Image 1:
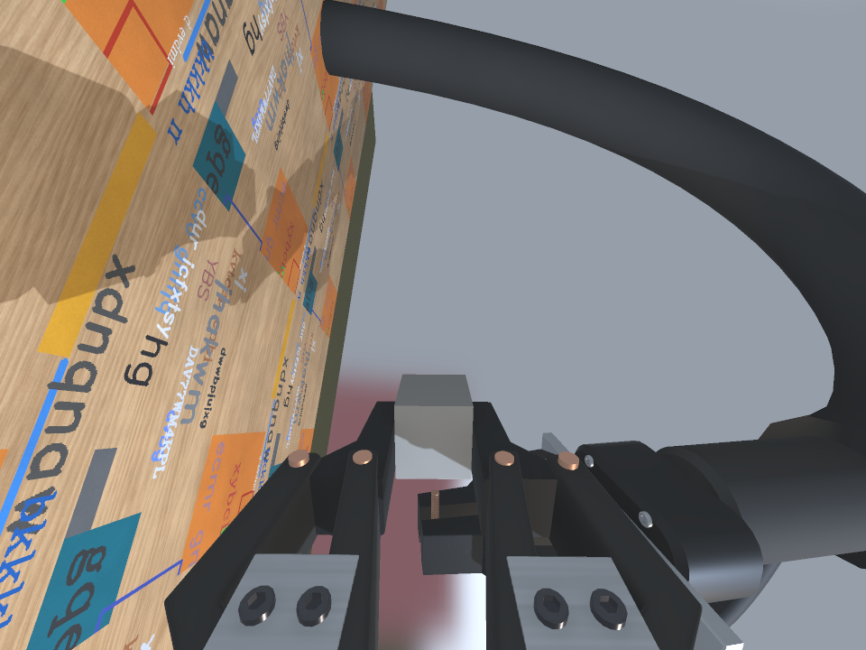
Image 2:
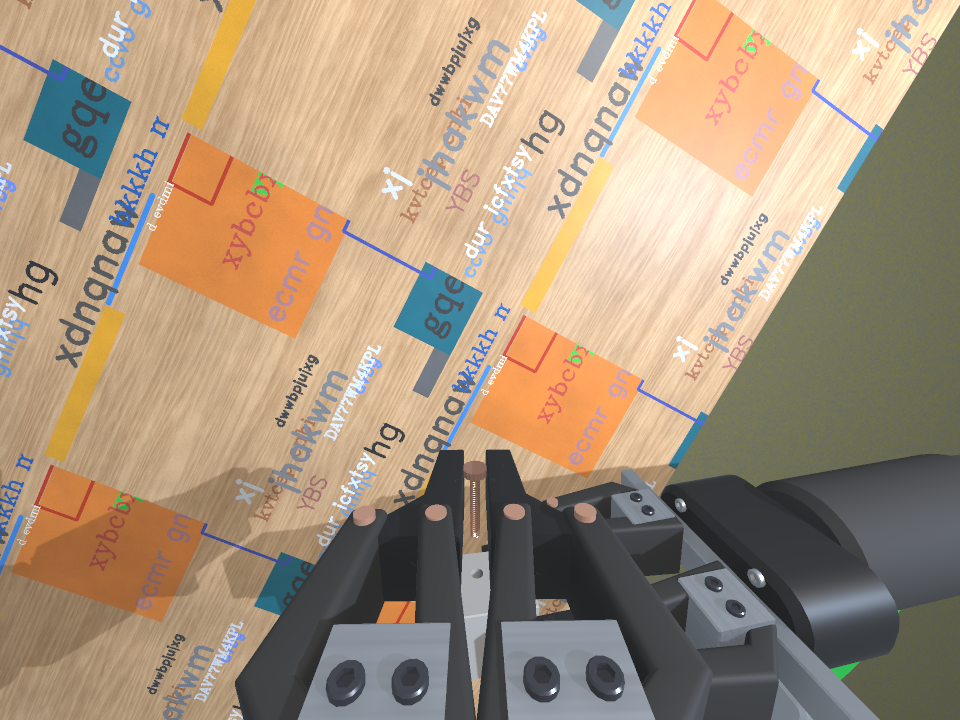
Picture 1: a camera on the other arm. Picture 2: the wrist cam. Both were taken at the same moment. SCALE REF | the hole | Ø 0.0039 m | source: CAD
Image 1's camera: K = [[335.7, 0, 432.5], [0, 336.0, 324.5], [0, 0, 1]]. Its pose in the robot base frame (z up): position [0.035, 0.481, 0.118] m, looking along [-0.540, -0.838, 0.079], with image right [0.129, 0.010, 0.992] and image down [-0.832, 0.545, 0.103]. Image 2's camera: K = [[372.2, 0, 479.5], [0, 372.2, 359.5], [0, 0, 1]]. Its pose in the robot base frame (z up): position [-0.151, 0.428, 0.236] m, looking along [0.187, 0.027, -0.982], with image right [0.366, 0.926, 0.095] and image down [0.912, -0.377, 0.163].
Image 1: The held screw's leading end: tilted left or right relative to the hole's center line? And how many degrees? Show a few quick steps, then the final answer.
Leading end at [435, 492]
10 mm back along its center line: [435, 515]
If it were straight, that would be at [435, 515]
The difference has a component of 0.0 px left
At about 2.65 px/mm, that's 0.0 / 2.65 = 0.0 mm
Its rear end leans asin(0.0 / 10) = 0° that way
=> 0°
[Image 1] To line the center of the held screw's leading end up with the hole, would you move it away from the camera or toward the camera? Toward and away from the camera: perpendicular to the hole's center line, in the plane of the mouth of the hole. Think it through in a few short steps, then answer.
Image 1: leading end at [435, 492], hole at [425, 449]
Image 2: leading end at [475, 534], hole at [477, 573]
Let g be the gap along the axis, d the offset away from image 1's camera, and s the offset to the right in image 1
s ≈ 3.6 mm
In image 1 it looks 14.8 mm out along the axis: 0.84 g - 0.54 d + 0.01 s = 14.8
In image 2 it looks -0.5 mm across the axis (right is positive): -0.99 d + 0.14 s = -0.5
Solving: g = 18.2 mm, d = 1.0 mm
=> toward
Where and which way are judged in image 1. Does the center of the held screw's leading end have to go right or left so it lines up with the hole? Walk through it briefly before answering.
Leading end at [435, 492], hole at [425, 449]
Gap along the axis ≈ 18.1 mm
Pushed straight in, it lands at [435, 448]
Its miss has a component of 10.0 px right
Scale that way ≈ 2.8 px/mm
Offset = 10.0 / 2.8 = 3.6 mm
=> left
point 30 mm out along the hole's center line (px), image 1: [425, 521]
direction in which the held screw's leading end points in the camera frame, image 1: [0.01, -0.98, -0.21]
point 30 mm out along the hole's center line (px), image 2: [476, 492]
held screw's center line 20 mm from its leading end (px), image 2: [474, 475]
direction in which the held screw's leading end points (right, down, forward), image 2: [0.00, 0.96, 0.27]
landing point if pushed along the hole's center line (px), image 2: [475, 583]
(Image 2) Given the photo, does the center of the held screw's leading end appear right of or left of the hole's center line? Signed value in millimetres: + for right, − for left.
-0.5
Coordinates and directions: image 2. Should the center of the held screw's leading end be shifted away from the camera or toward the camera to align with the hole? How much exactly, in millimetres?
away, 3.7 mm
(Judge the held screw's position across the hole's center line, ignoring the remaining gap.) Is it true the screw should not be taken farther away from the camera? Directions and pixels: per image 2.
No
